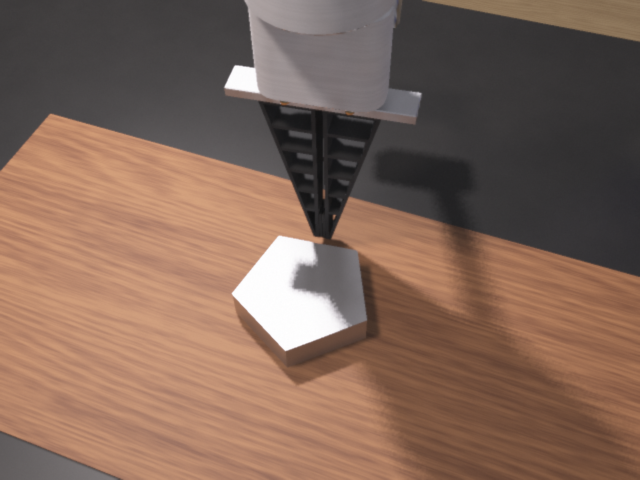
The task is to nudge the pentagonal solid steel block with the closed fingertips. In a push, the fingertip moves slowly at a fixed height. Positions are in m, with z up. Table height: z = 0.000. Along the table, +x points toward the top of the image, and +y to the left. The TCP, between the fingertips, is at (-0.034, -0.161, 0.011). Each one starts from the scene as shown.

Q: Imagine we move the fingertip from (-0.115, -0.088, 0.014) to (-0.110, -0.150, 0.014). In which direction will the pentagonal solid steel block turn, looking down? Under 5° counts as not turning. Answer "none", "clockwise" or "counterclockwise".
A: counterclockwise

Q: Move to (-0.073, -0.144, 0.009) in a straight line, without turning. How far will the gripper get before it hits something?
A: About 0.012 m

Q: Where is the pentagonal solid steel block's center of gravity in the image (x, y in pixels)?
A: (304, 297)

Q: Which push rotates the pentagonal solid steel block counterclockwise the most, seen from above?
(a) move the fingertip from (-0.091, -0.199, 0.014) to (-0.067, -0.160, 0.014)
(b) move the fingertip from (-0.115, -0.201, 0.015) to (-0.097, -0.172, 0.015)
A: (a)

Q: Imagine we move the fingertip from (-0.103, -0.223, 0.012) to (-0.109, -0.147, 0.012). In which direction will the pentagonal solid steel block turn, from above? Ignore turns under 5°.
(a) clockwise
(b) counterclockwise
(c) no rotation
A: a

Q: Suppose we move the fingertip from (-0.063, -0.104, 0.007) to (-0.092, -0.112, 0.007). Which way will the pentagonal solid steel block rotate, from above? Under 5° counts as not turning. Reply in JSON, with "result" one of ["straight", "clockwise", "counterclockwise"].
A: {"result": "counterclockwise"}

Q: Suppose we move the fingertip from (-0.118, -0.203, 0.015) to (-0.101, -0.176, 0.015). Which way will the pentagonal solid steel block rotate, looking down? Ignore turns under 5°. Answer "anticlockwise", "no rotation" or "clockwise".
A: no rotation

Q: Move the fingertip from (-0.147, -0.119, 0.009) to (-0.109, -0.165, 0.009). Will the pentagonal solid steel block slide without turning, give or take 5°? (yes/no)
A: no

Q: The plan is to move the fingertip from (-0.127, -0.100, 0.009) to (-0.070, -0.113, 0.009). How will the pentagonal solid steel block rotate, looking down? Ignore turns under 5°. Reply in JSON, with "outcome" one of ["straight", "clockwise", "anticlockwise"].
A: {"outcome": "clockwise"}

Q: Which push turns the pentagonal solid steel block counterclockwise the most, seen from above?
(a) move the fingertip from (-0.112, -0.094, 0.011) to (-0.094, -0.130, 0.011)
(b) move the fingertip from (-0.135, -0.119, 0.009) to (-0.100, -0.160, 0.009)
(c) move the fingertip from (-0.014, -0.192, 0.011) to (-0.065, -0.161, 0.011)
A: (b)

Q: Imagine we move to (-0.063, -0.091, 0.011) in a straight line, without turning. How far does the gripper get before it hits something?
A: About 0.019 m

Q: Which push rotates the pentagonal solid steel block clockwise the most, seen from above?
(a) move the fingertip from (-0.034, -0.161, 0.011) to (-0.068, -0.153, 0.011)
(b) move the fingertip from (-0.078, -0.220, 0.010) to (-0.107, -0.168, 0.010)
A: (b)

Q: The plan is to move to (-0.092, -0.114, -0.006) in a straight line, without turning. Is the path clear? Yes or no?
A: No
